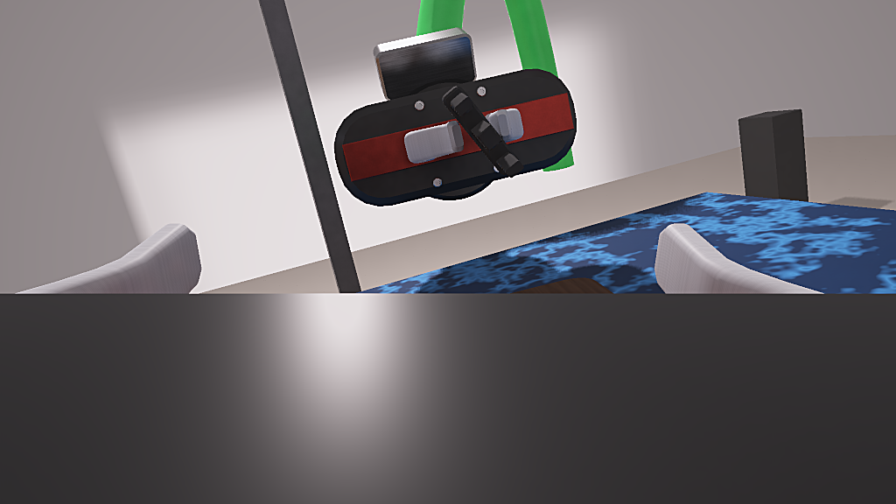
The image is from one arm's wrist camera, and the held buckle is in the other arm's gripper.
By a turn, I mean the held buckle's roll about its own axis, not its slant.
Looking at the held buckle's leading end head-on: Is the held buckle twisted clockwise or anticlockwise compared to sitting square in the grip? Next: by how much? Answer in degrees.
anticlockwise, 28°
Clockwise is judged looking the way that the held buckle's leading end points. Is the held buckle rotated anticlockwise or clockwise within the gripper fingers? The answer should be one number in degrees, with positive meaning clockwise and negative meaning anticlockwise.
28
